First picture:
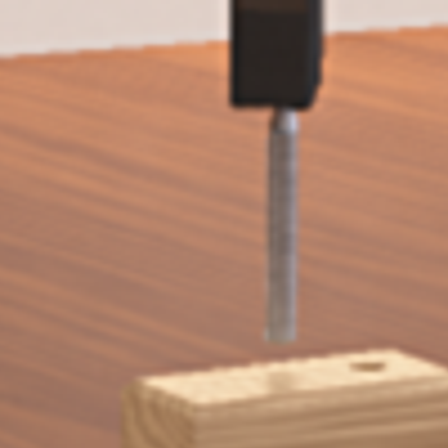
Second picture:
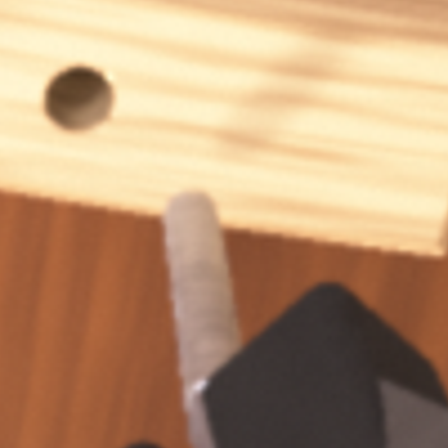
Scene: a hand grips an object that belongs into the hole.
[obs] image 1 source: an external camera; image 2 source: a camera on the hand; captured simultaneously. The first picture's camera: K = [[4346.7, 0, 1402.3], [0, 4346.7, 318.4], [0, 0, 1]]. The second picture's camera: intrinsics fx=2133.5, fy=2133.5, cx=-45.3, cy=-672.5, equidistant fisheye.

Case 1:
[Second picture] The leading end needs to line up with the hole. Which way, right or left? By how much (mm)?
left, 5.7 mm
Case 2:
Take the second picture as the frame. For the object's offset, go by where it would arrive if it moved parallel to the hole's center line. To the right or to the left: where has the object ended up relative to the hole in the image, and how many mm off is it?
To the right, 5.7 mm
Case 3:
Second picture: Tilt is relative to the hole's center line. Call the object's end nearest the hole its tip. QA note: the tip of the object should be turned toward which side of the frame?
Left
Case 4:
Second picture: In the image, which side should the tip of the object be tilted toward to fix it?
Left
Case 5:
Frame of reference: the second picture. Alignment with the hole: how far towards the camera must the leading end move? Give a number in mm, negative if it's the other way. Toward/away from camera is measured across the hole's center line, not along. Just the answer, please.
8.8
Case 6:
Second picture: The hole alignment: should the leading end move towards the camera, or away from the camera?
towards
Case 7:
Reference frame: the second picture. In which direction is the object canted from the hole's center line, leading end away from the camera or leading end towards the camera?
towards
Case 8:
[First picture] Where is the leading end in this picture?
(280, 342)
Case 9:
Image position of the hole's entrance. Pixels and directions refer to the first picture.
(367, 366)
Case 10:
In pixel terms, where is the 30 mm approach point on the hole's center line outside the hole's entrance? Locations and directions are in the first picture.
(370, 126)
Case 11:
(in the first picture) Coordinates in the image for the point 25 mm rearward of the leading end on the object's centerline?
(283, 139)
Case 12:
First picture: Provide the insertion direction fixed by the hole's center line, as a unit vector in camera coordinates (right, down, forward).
[-0.06, 0.98, 0.20]
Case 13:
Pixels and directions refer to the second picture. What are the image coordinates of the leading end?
(190, 210)
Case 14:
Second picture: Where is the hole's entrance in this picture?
(80, 100)
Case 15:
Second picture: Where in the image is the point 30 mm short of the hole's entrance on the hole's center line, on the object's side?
(111, 288)
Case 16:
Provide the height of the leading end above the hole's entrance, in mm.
2.9 mm
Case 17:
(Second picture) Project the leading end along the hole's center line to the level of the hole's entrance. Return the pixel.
(185, 194)
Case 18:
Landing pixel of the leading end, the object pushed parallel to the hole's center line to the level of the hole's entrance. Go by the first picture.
(280, 365)
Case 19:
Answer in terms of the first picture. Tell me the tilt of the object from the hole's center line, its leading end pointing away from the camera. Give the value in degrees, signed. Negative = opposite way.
-3.3
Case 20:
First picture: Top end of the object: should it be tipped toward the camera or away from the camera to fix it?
toward
